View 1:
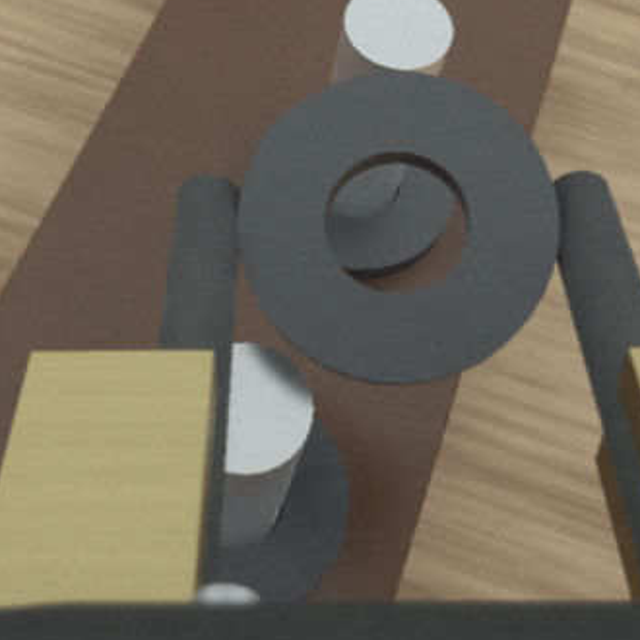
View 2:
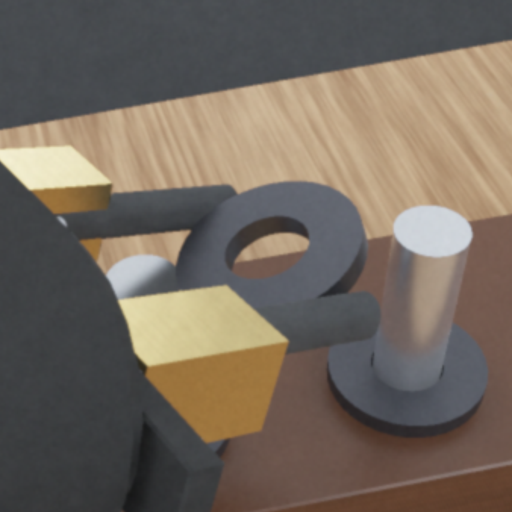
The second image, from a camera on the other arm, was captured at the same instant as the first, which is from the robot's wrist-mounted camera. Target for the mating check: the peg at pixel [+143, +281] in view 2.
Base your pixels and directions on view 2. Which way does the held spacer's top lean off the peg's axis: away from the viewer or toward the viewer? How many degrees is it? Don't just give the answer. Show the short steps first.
Bottom at (273, 263)
10 mm back along its center line: (259, 230)
If it were straight, that would be at (275, 228)
The difference has a component of 0.1 px away from the viewer
At about 3.31 px/mm, that's 0.1 / 3.31 = 0.0 mm
Its top leans asin(0.0 / 10) = 0° that way
Final answer: 0°

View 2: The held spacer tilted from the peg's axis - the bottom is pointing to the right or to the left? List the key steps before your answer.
Bottom at (273, 263)
10 mm back along its center line: (259, 230)
If it were straight, that would be at (275, 228)
The difference has a component of 15.2 px to the left
At about 4.97 px/mm, that's 15.2 / 4.97 = 3.1 mm
Its top leans asin(3.1 / 10) = 18° that way, so its bottom points to the right
Final answer: right

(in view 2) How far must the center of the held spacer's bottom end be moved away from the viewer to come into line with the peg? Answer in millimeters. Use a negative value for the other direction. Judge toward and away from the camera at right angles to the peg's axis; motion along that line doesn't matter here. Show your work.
View 2: bottom at (273, 263), peg at (143, 281)
View 1: bottom at (395, 230), peg at (245, 406)
Let g be the gap along the axis, d the offset away from view 2's camera, and s the offset to the right in view 2
s ≈ 27.8 mm
In view 2 it looks 1.7 mm out along the axis: 0.71 g + 0.7 d - 0.06 s = 1.7
In view 1 it looks 15.1 mm across the axis (right is positive): -0.91 d + 0.42 s = 15.1
Solving: g = 8.5 mm, d = -3.8 mm
Final answer: 3.8
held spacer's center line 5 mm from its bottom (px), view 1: (396, 221)
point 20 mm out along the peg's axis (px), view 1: (255, 346)
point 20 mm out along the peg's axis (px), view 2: (138, 212)
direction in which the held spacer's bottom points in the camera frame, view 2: [0.37, 0.66, 0.66]
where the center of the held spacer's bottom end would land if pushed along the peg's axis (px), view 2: (271, 292)
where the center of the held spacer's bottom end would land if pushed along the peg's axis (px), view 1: (384, 260)

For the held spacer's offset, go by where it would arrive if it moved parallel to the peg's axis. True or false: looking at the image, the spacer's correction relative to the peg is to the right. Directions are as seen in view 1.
False

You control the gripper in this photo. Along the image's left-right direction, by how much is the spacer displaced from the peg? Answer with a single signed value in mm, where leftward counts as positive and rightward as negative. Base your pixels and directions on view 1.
-11.7 mm
